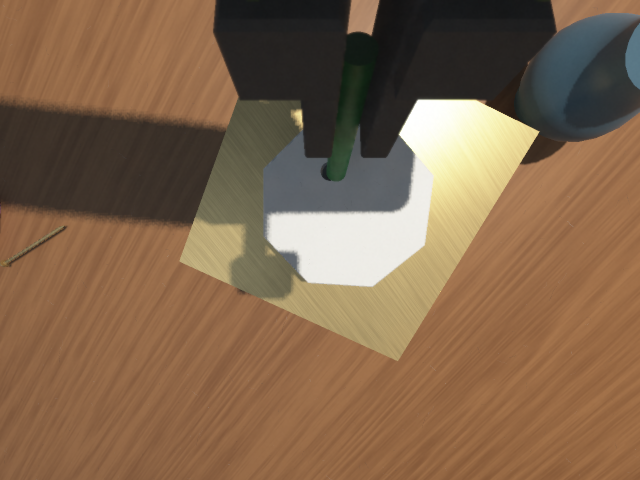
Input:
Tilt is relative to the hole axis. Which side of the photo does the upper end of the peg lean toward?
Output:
The right.
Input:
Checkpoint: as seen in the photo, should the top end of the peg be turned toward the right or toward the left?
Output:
left
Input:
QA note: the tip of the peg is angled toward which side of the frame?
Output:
Left
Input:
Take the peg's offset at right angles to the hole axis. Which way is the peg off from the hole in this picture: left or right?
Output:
right
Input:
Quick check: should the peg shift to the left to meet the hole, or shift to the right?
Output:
It should shift to the left.
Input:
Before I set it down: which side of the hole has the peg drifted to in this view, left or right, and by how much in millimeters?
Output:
Right, 3.0 millimeters
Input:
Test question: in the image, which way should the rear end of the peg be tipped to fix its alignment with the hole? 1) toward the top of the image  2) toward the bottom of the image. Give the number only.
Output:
2
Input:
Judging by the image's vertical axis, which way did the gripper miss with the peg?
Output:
Down
